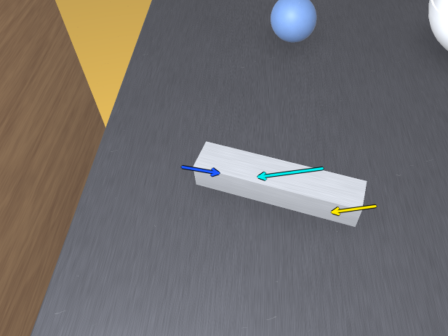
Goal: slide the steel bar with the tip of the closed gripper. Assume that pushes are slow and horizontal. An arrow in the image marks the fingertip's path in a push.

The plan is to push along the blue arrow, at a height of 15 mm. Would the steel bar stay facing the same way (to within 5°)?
Yes
